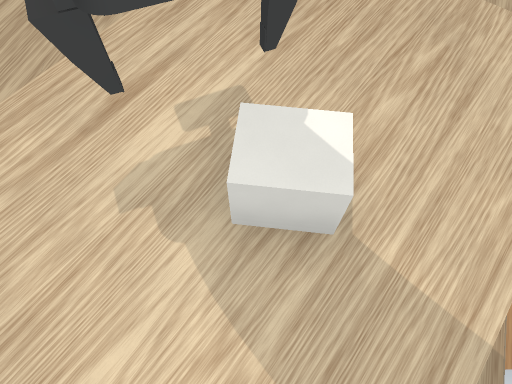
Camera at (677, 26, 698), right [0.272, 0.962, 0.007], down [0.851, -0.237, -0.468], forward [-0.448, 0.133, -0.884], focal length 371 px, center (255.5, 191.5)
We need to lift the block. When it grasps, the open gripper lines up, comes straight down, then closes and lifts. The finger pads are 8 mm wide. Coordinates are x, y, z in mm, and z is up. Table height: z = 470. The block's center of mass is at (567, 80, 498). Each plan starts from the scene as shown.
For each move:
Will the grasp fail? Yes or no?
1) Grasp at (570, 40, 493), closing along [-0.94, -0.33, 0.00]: Yes
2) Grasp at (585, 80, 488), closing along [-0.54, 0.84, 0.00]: Yes
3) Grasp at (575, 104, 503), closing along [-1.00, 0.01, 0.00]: No
